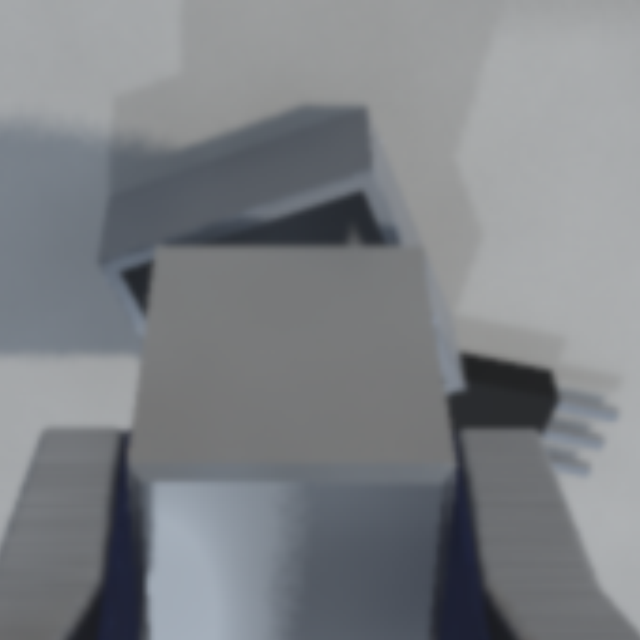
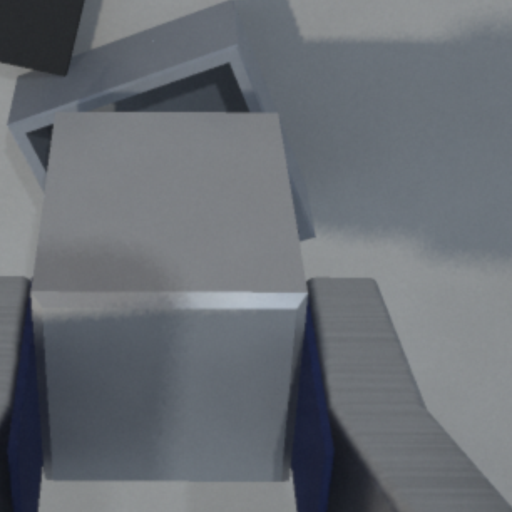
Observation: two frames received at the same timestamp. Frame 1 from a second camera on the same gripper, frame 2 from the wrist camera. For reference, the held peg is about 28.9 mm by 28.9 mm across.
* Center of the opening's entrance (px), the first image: [286, 329]
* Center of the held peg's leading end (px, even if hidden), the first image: [287, 346]
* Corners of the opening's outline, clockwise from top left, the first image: [118, 271], [363, 189], [445, 383], [219, 451]
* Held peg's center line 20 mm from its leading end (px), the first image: [288, 461]
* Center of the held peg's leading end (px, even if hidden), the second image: [165, 197]
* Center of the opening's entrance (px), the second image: [165, 184]
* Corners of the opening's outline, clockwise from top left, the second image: [25, 133], [229, 62], [299, 232], [109, 291]
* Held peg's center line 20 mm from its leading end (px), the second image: [166, 292]
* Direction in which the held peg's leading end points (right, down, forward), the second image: [0.01, -0.55, 0.83]
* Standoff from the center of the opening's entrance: 3.3 mm
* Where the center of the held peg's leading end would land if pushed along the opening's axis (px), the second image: [165, 184]
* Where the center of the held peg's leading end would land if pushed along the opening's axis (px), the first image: [287, 329]
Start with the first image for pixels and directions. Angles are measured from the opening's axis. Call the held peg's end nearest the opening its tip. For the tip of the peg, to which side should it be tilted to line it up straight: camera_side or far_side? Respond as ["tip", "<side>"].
["tip", "camera_side"]
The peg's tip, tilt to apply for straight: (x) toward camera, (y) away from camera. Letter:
x
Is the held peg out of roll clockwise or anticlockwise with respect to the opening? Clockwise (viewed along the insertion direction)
Clockwise
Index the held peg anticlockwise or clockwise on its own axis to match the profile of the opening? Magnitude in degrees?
Anticlockwise, 22 degrees
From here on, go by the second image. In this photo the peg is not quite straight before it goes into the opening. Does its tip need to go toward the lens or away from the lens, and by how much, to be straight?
Away from the lens, 2°
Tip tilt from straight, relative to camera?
2° toward the camera.
